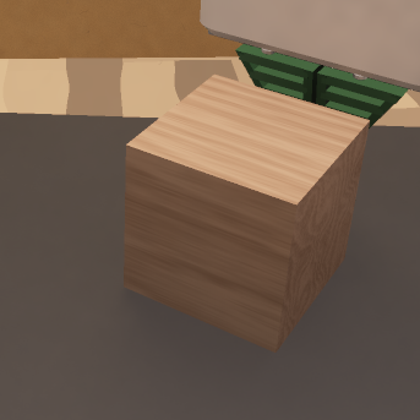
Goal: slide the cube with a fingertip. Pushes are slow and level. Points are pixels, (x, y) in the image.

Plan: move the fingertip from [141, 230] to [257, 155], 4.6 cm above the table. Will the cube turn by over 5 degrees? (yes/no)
no
